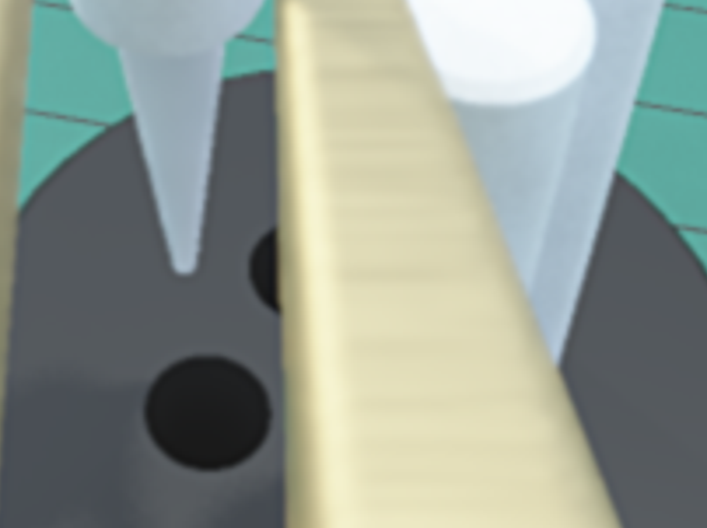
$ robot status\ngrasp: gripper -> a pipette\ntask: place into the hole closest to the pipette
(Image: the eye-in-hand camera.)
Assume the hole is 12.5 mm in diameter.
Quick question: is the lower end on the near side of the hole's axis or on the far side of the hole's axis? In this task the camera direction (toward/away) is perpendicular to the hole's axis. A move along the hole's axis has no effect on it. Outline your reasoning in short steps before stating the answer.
Lower end at x=184, y=264, hole at x=208, y=411
Gap along the axis ≈ 19.4 mm
Pushed straight in, it lands at x=181, y=378
Its miss has a component of 31.7 px to the far side
Scale that way ≈ 9.26 px/mm
Offset = 31.7 / 9.26 = 3.4 mm
Final answer: far side
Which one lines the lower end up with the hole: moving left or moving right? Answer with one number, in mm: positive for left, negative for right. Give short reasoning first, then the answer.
Lower end at x=184, y=264, hole at x=208, y=411
Gap along the axis ≈ 19.4 mm
Pushed straight in, it lands at x=181, y=378
Its miss has a component of 28.1 px left
Scale that way ≈ 10.22 px/mm
Offset = 28.1 / 10.22 = 2.7 mm
Final answer: -2.7
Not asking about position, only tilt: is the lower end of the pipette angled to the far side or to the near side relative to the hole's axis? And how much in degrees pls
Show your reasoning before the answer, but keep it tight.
If it were straight, the pipette would be seen about 34° from end-on
It's seen about 30° from end-on
Its upper end leans 34 - 30 = 4° to the near side, so its lower end points to the far side
Final answer: 4 degrees to the far side
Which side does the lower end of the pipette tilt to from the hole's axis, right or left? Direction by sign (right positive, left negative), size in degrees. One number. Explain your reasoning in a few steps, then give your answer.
Lower end at x=184, y=264
30 mm back along its center line: x=172, y=67
If it were straight, that would be at x=190, y=44
The difference has a component of 16.8 px left
At about 12.62 px/mm, that's 16.8 / 12.62 = 1.3 mm
Its upper end leans asin(1.3 / 30) = 2° that way, so its lower end points right
Final answer: 2
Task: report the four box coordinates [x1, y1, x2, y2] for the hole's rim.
[143, 354, 272, 472]
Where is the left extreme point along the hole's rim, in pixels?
x=143, y=408
